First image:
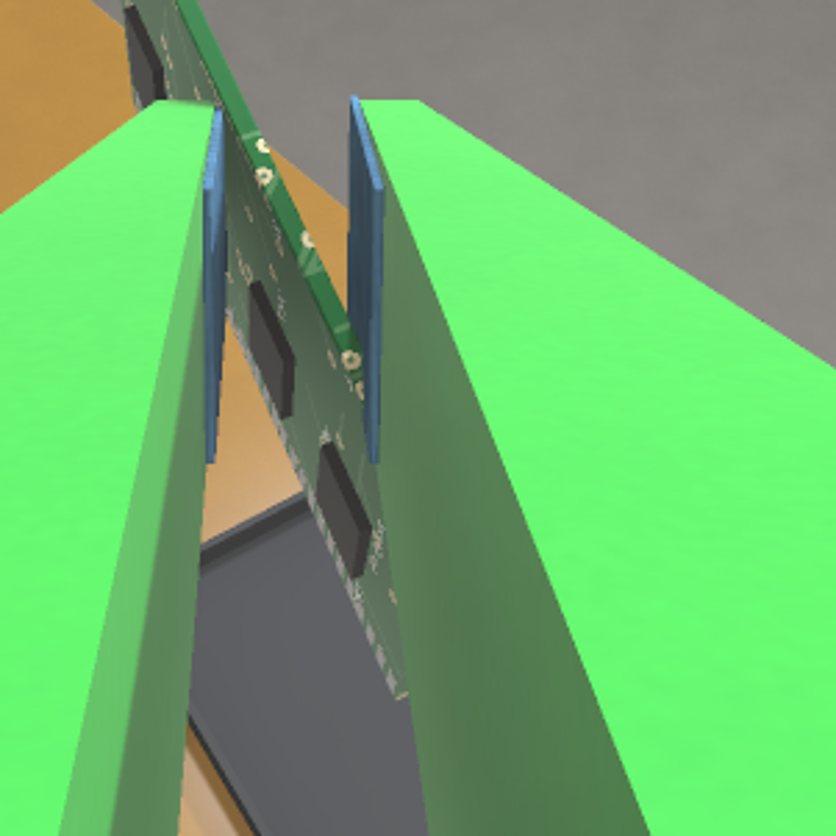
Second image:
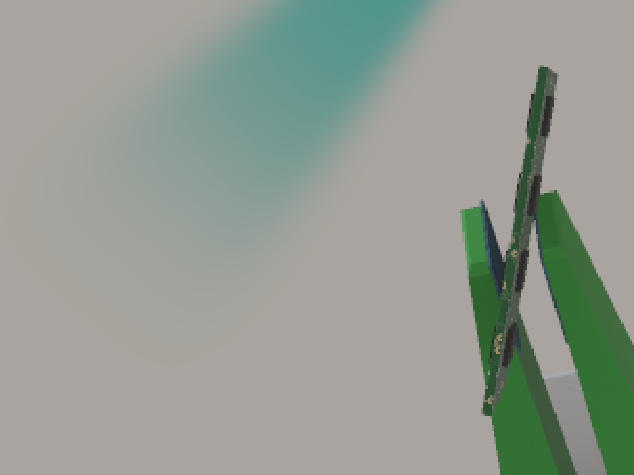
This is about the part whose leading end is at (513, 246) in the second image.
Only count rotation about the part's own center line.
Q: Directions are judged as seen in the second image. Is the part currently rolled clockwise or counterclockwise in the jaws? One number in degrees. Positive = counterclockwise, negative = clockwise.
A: -22

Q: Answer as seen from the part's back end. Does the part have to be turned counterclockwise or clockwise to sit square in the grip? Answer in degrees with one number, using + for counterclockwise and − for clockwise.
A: -22
